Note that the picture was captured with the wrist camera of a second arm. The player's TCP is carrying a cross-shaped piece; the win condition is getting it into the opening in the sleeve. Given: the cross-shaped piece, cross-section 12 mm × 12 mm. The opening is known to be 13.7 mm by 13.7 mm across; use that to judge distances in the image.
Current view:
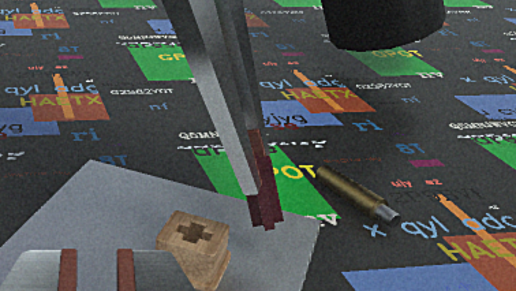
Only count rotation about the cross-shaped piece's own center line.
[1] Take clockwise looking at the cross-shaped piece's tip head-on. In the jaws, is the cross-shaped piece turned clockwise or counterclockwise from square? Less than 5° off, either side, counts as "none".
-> clockwise
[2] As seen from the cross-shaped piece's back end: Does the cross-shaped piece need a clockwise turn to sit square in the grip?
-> yes
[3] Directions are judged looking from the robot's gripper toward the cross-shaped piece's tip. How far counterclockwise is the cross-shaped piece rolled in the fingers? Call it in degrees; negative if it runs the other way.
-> +18
